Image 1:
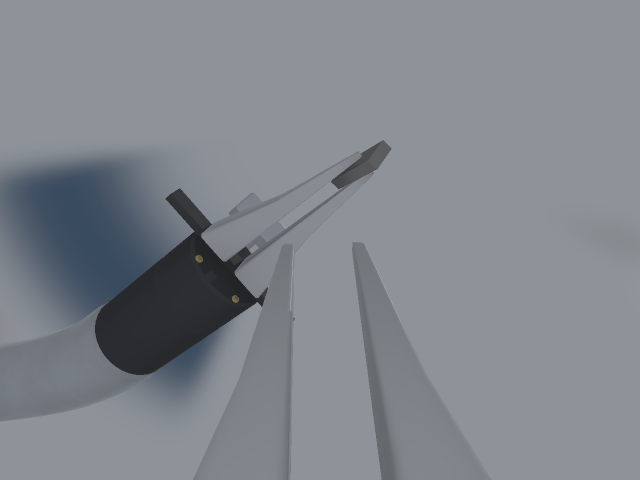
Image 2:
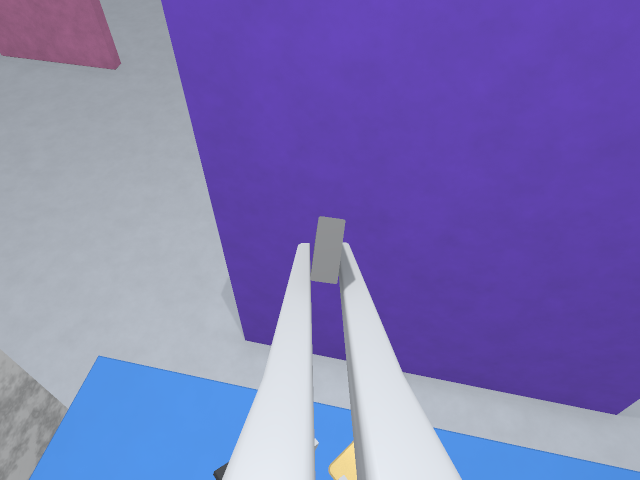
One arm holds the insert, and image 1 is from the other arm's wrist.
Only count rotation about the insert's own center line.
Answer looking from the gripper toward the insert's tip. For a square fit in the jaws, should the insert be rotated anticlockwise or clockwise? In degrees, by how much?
Anticlockwise, 8.9 deg
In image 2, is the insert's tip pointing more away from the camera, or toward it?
Away
